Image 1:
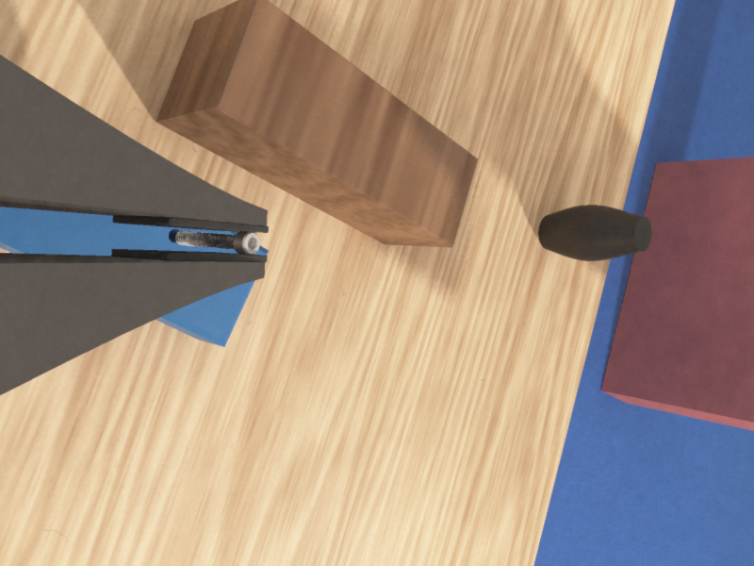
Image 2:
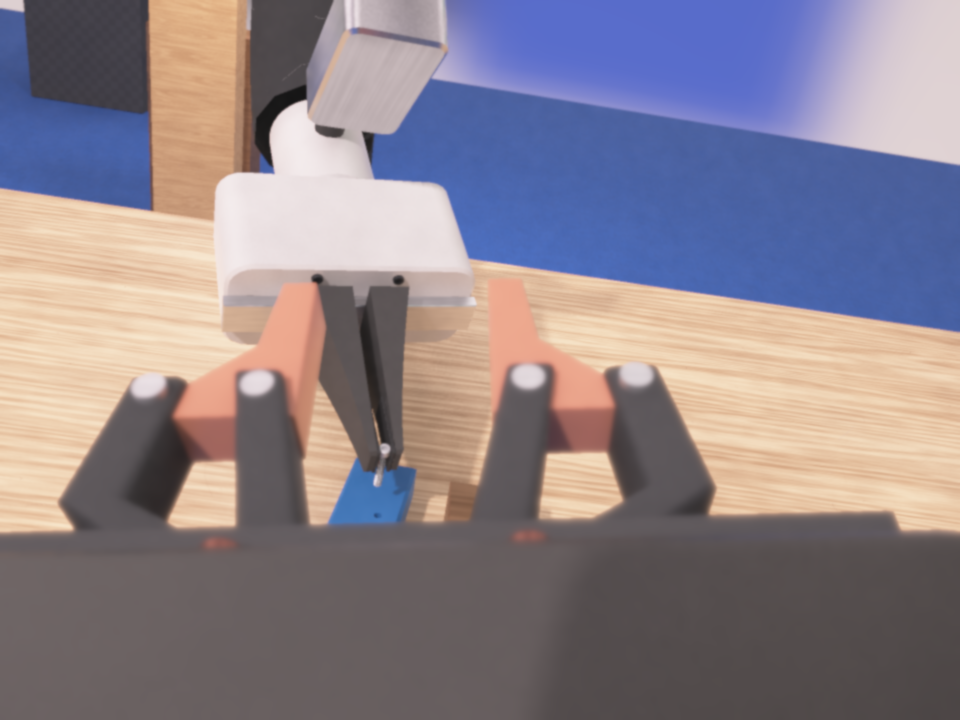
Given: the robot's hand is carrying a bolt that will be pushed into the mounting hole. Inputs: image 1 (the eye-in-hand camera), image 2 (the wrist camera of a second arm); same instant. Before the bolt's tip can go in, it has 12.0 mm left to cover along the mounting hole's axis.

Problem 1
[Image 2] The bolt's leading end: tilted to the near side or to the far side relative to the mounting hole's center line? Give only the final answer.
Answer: far side
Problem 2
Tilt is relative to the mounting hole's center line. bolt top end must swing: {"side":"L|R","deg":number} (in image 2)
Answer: {"side":"L","deg":3}
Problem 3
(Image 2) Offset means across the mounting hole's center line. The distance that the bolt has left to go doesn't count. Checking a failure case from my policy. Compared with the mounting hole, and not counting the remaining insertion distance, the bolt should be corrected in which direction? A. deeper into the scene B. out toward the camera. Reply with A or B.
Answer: B
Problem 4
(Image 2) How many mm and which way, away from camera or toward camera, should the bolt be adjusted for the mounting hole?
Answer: 4.0 mm toward the camera.
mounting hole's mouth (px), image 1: (175, 235)
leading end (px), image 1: (180, 237)
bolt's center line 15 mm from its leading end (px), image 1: (231, 241)
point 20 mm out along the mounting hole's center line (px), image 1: (218, 237)
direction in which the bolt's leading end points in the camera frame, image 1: [-0.82, -0.09, 0.56]
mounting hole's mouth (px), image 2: (377, 515)
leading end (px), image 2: (377, 483)
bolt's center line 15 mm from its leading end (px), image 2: (382, 458)
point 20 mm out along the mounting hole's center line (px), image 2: (383, 473)
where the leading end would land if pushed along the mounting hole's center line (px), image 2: (374, 508)
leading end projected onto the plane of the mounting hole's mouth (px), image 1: (156, 236)
